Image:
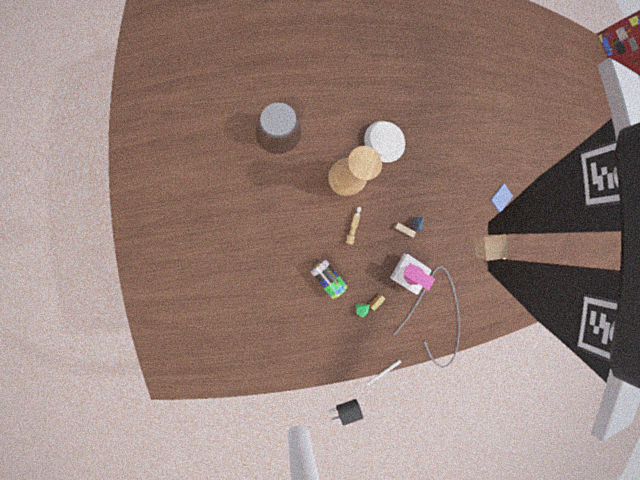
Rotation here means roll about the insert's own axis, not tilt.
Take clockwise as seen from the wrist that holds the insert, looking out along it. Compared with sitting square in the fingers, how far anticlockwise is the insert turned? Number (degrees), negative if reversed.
7

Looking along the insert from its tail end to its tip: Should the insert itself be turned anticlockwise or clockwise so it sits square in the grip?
clockwise
